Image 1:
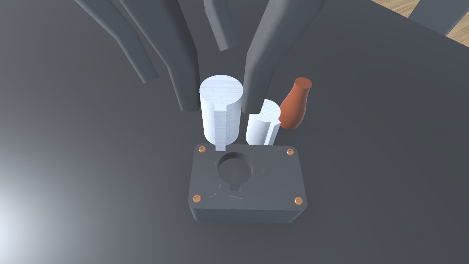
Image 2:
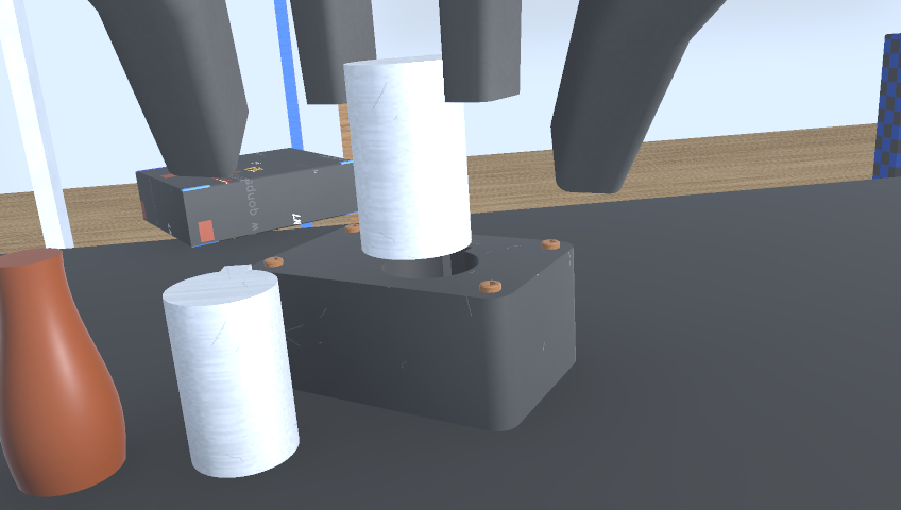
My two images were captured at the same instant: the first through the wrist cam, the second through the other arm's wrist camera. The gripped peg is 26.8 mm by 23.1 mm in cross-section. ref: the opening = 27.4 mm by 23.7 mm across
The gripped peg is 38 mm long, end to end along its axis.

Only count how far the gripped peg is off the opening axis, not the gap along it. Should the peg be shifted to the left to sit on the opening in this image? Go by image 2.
No

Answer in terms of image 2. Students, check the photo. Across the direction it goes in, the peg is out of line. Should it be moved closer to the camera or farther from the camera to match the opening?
Farther
